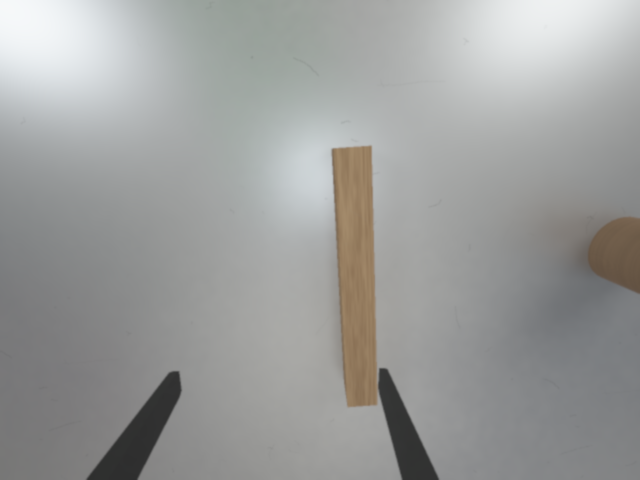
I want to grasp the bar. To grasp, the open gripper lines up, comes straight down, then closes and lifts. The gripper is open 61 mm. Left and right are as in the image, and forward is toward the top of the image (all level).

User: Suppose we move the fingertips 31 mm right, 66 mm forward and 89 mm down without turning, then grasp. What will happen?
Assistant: It's held firmly, and lifts cleanly.

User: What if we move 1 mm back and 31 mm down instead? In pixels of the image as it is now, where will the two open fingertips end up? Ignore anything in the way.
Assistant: (211, 329) and (363, 327)

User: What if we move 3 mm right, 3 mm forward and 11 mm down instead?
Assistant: (201, 352) and (382, 350)
